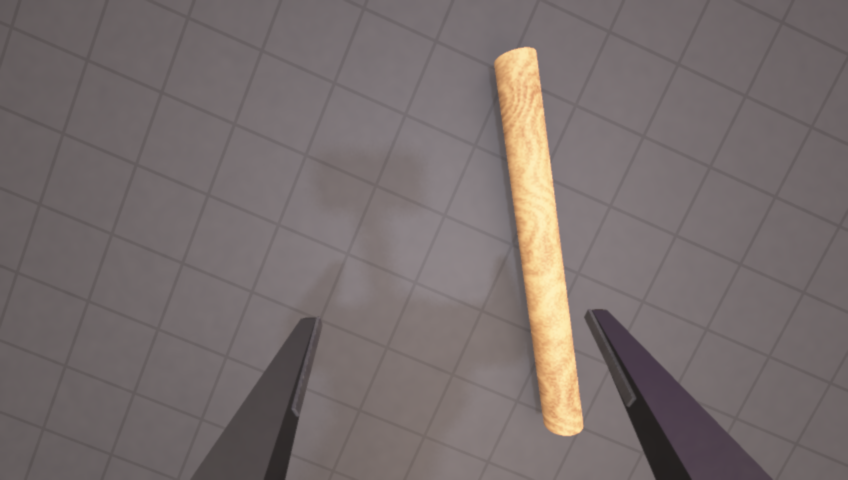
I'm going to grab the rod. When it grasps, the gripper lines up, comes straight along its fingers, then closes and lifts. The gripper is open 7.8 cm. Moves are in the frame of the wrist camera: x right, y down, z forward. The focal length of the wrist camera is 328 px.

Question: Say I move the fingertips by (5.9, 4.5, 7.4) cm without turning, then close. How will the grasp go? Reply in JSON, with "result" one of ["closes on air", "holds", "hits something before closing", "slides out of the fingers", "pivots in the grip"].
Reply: {"result": "holds"}

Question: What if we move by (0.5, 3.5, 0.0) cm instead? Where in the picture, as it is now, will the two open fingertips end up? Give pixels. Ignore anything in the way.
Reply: (338, 440) and (602, 431)

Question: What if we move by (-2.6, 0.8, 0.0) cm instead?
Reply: (234, 348) and (498, 340)

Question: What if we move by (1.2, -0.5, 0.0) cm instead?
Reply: (361, 303) and (625, 295)

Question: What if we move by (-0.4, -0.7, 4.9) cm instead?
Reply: (347, 278) and (523, 273)

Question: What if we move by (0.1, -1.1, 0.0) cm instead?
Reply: (325, 282) and (589, 274)

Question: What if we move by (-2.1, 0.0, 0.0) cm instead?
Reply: (250, 320) and (514, 312)

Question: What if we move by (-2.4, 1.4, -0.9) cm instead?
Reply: (221, 381) and (513, 372)

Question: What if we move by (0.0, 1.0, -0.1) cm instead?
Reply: (320, 354) and (587, 346)
